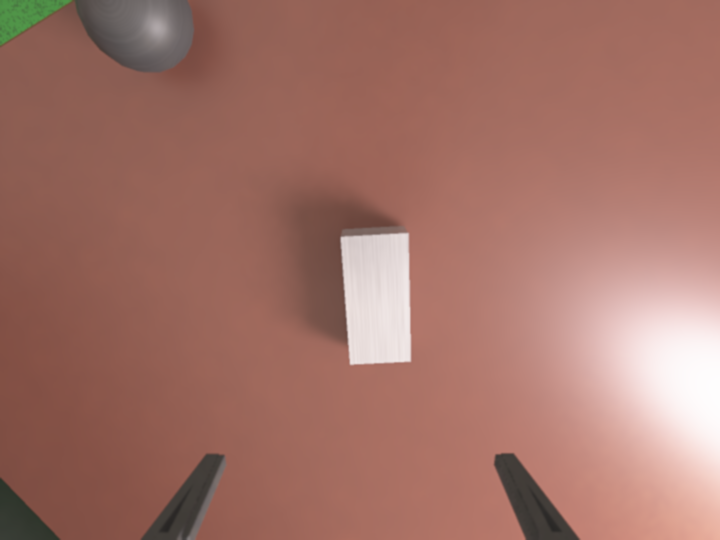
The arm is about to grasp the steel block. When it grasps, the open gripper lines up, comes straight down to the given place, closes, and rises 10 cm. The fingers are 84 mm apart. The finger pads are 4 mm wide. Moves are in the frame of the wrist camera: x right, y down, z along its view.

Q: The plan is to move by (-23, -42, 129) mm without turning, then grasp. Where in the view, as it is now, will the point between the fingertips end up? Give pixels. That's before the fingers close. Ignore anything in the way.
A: (324, 295)

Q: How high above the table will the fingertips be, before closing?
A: 9 mm

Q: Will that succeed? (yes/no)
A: no

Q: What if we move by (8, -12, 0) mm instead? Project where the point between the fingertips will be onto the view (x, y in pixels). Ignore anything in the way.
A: (386, 421)

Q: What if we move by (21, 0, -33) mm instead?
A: (454, 531)

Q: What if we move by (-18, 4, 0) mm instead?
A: (304, 471)

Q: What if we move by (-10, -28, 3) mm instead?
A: (329, 368)
